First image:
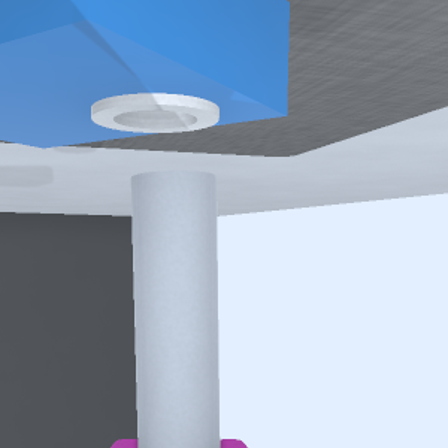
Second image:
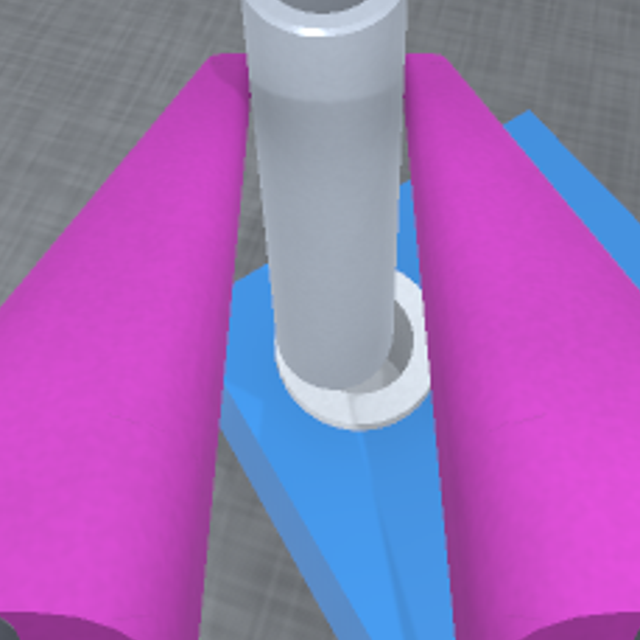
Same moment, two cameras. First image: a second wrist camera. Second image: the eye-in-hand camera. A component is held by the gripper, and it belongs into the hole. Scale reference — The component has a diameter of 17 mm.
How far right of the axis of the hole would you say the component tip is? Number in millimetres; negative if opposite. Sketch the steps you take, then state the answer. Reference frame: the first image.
Tip at (173, 177), hole at (155, 120)
Gap along the axis ≈ 12.1 mm
Pushed straight in, it lands at (173, 114)
Its miss has a component of 18.1 px right
Scale that way ≈ 4.99 px/mm
Offset = 18.1 / 4.99 = 3.6 mm
=> +3.6
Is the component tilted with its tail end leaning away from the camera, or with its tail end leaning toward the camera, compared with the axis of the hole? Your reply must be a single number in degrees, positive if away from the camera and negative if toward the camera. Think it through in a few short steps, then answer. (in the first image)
Tip at (173, 177)
50 mm back along its center line: (178, 423)
If it were straight, that would be at (173, 421)
The difference has a component of 2.1 px toward the camera
At about 1.39 px/mm, that's 2.1 / 1.39 = 1.5 mm
Its tail end leans asin(1.5 / 50) = 2° that way, so its tip points away from the camera
=> -2
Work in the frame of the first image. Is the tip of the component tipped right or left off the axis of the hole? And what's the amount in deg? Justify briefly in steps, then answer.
Tip at (173, 177)
50 mm back along its center line: (178, 423)
If it were straight, that would be at (173, 421)
The difference has a component of 4.5 px right
At about 4.8 px/mm, that's 4.5 / 4.8 = 0.9 mm
Its tail end leans asin(0.9 / 50) = 1° that way, so its tip points left
=> left, 1 deg
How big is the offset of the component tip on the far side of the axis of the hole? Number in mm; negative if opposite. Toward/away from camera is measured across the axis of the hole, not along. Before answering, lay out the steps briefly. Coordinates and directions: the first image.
The first image: tip at (173, 177), hole at (155, 120)
The second image: tip at (334, 329), hole at (358, 337)
Let g be the gap along the axis, d the offset away from the first image's camera, and s the offset to the right in the first image
s ≈ 3.6 mm
In the first image it looks 10.7 mm out along the axis: 0.98 g + 0.21 d = 10.7
In the second image it looks 0.9 mm out along the axis: 0.46 g + 0.89 d - 0.03 s = 0.9
Solving: g = 12.0 mm, d = -5.1 mm
=> -5.1
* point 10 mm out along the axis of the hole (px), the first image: (155, 170)
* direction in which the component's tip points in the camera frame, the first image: [-0.02, -0.99, -0.10]
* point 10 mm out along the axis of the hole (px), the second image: (359, 303)
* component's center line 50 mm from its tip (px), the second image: (328, 121)
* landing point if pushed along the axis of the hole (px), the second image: (334, 370)
